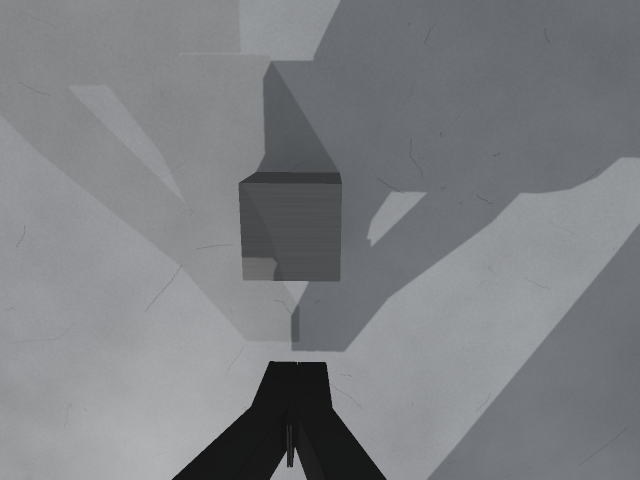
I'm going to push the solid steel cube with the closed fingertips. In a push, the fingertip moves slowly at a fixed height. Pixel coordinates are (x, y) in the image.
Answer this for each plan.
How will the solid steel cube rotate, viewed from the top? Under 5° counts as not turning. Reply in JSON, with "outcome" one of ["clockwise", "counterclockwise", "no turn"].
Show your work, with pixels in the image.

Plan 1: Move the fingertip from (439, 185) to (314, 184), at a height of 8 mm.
Center of mass: (294, 222)
Looking along the push, its line passes 11 mm right of the center of mass.
Pushing on the right turns it counterclockwise.
Answer: {"outcome": "counterclockwise"}
